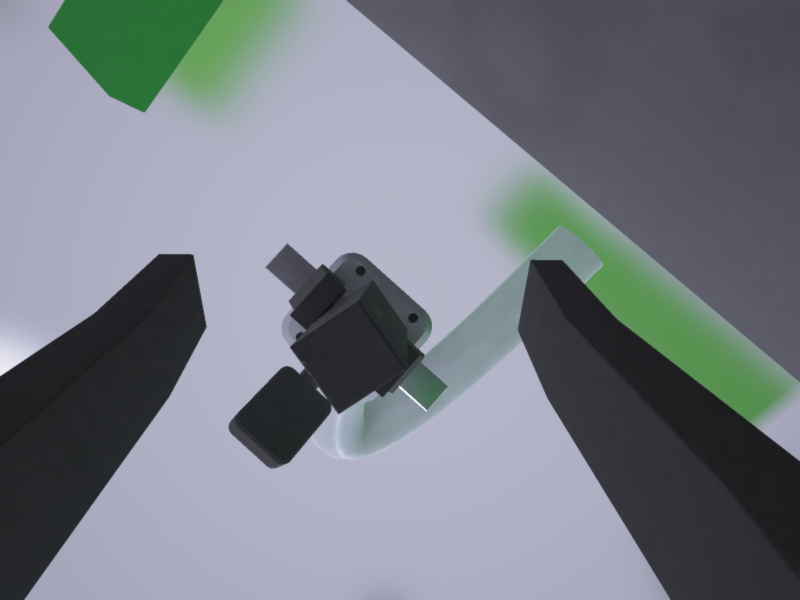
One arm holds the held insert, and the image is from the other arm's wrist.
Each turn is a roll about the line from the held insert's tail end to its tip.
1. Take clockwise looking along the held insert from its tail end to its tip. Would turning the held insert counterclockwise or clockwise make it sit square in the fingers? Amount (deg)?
14° clockwise
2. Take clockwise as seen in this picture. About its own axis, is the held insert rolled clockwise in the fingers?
Yes
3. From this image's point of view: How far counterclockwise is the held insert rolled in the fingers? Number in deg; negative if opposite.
-14
